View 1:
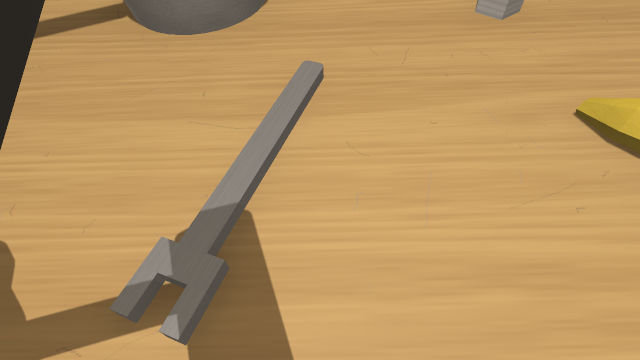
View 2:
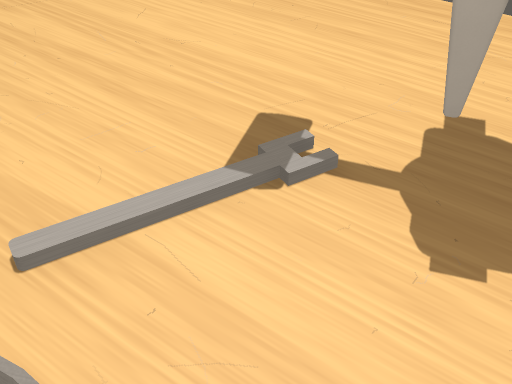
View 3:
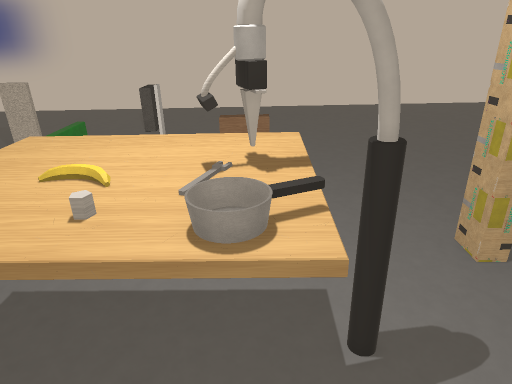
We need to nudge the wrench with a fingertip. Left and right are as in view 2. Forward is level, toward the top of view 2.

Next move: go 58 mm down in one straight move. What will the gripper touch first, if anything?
The table
